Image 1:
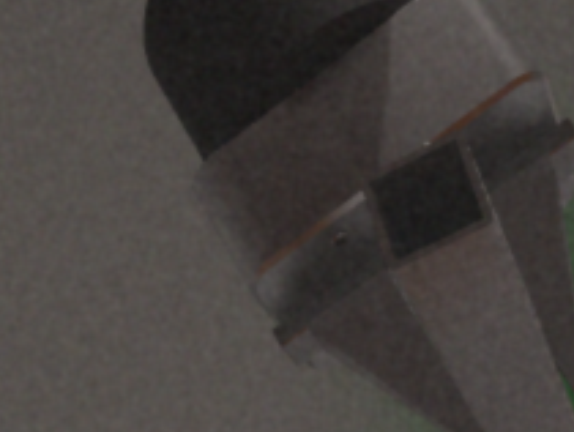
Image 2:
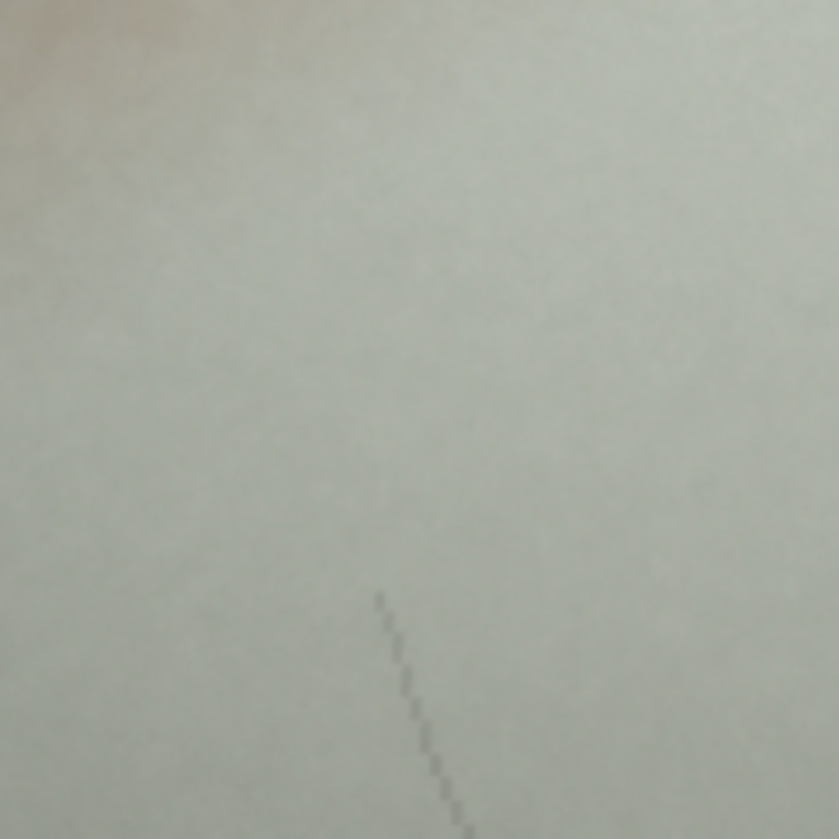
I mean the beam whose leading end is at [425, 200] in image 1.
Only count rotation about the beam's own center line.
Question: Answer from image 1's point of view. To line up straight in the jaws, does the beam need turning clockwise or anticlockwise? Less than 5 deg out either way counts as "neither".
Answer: anticlockwise
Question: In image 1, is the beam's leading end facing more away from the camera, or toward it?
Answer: toward
